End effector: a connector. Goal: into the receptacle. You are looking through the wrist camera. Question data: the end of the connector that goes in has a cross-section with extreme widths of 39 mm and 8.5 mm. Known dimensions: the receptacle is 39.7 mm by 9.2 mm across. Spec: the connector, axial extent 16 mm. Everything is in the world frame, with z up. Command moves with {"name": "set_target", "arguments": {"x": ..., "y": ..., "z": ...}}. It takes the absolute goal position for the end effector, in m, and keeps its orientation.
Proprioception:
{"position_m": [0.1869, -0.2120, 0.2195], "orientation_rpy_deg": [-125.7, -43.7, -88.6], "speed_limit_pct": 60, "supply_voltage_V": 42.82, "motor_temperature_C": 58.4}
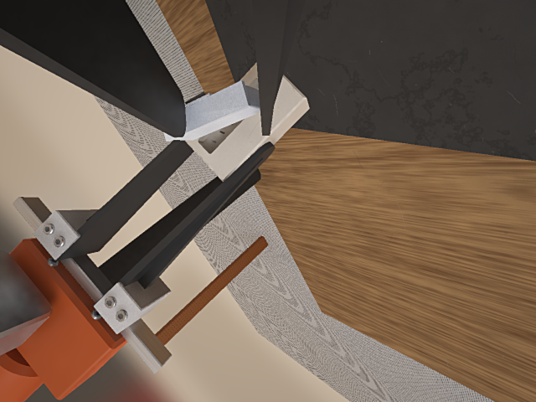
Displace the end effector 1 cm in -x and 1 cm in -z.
{"name": "set_target", "arguments": {"x": 0.1769, "y": -0.2120, "z": 0.2095}}
